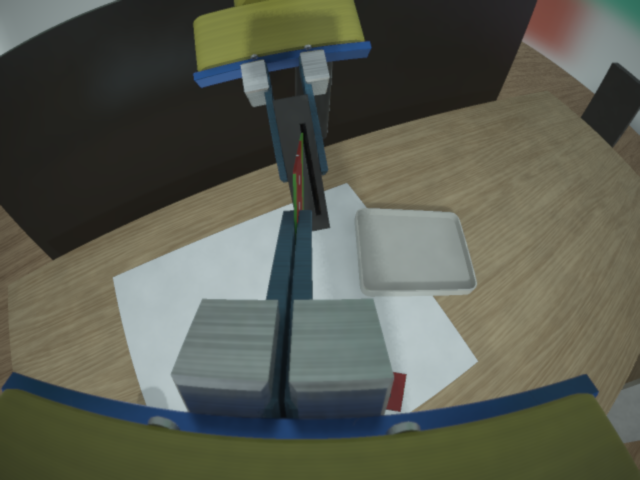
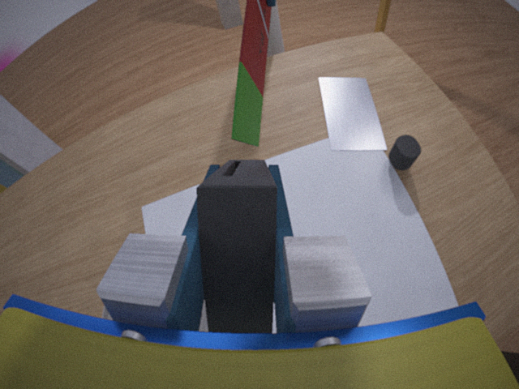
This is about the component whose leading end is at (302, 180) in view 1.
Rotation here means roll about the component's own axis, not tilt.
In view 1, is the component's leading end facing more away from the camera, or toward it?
away
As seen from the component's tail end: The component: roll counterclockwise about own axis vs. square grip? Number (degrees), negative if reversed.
0
